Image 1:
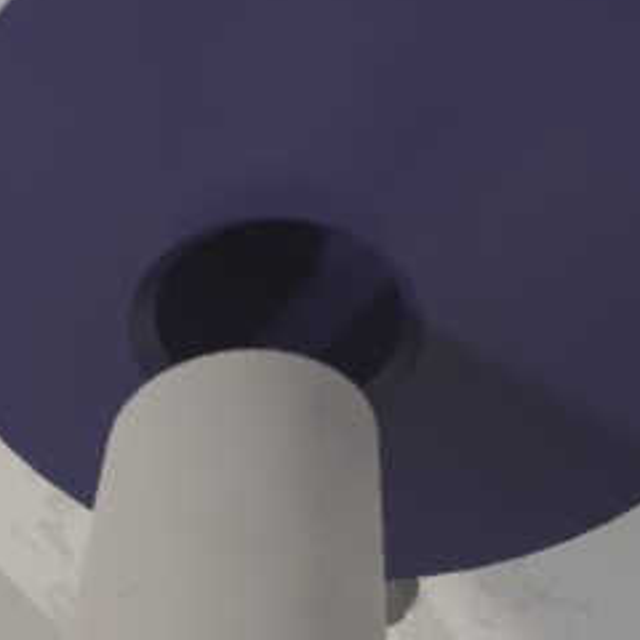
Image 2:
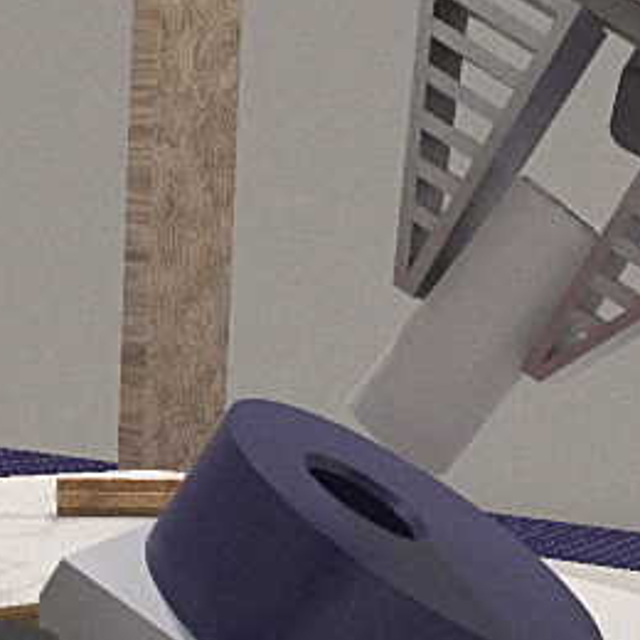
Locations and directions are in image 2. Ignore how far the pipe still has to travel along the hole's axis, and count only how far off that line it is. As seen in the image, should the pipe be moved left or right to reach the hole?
Right
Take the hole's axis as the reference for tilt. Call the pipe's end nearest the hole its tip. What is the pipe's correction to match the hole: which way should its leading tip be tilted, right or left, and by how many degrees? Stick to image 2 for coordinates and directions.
Right, 4 degrees
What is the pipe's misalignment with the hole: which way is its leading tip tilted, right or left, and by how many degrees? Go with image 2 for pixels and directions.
Left, 4 degrees
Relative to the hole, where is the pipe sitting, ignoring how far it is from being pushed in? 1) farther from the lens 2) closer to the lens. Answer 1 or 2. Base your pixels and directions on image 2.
2
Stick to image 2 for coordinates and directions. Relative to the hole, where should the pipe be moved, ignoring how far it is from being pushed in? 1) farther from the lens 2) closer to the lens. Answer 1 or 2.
1
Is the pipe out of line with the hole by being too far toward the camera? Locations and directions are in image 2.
Yes
